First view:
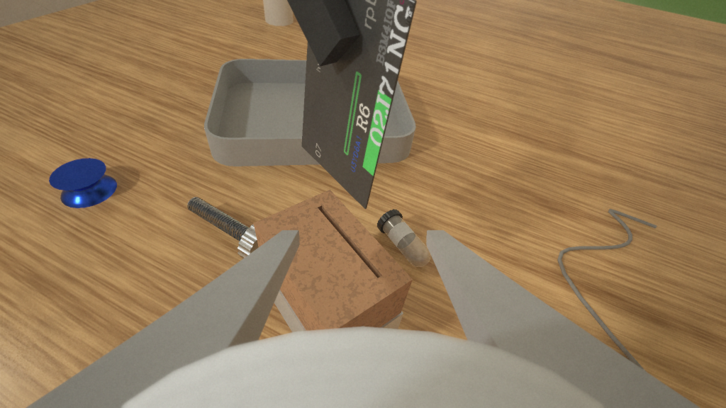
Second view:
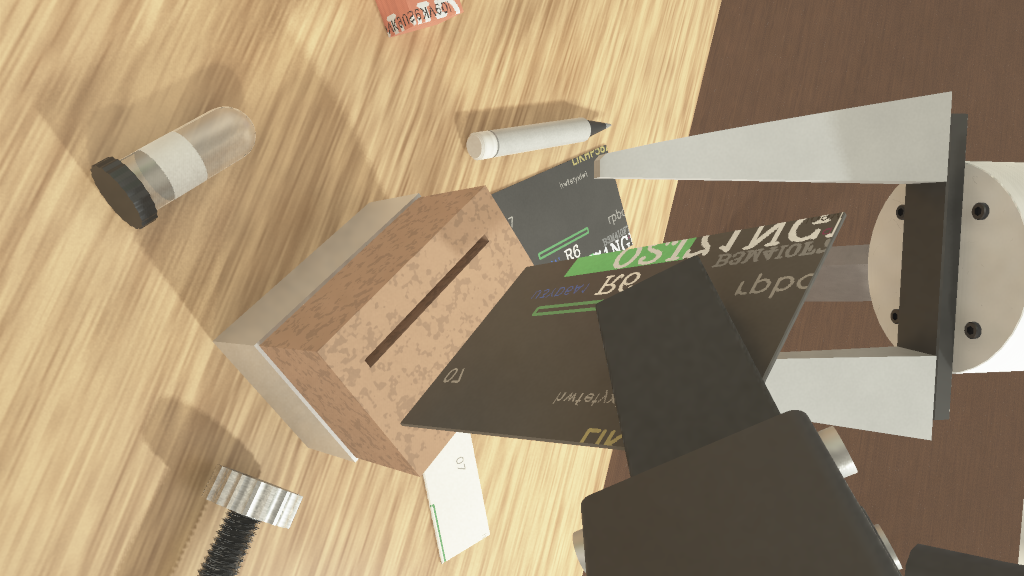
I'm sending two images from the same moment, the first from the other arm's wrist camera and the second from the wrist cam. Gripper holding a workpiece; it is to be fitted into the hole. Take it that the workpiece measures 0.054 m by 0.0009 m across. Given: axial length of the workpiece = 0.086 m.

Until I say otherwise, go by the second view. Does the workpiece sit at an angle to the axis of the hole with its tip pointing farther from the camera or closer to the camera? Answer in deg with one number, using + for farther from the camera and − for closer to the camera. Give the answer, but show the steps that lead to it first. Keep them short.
If it were straight, the workpiece would be seen about 39° from end-on
It's seen about 36° from end-on
Its tail end leans 39 - 36 = 3° closer to the camera, so its tip points farther from the camera
So: 3
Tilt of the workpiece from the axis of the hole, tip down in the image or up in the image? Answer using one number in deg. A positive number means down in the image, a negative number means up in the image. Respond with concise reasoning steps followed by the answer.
Tip at (468, 340)
50 mm back along its center line: (620, 331)
If it were straight, that would be at (630, 350)
The difference has a component of 18.5 px up in the image
At about 5.18 px/mm, that's 18.5 / 5.18 = 3.6 mm
Its tail end leans asin(3.6 / 50) = 4° that way, so its tip points down in the image
So: 4
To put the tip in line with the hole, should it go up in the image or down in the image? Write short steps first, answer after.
Tip at (468, 340), hole at (431, 296)
Gap along the axis ≈ 32.7 mm
Pushed straight in, it lands at (394, 335)
Its miss has a component of 40.2 px down in the image
Scale that way ≈ 3.52 px/mm
Offset = 40.2 / 3.52 = 11.4 mm
So: Up
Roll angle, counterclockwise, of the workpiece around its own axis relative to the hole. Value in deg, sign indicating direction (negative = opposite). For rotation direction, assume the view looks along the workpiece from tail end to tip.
2
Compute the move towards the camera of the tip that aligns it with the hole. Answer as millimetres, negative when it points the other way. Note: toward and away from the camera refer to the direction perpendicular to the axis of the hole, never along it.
-12.3
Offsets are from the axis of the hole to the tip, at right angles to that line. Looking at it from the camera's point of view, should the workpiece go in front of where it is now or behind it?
behind
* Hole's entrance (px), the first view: (347, 238)
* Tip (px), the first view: (331, 175)
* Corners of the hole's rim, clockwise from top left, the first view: (317, 207), (321, 205), (382, 275), (377, 278)
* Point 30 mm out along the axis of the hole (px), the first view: (351, 200)
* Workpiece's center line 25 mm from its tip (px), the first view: (337, 132)
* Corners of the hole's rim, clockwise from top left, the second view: (484, 233), (489, 241), (370, 368), (364, 360)
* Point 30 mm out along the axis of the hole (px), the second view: (499, 295)
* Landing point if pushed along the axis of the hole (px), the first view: (330, 219)
